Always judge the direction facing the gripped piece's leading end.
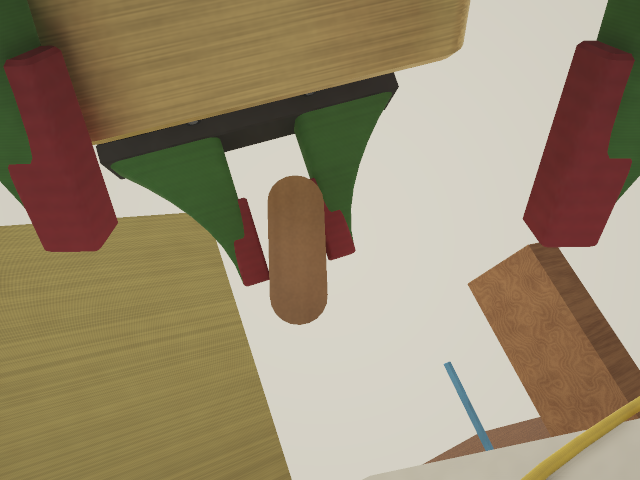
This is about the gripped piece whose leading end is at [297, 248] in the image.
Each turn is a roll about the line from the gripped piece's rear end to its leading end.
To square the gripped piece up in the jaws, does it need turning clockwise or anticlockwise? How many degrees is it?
anticlockwise, 15°
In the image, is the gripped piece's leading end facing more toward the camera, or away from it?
toward
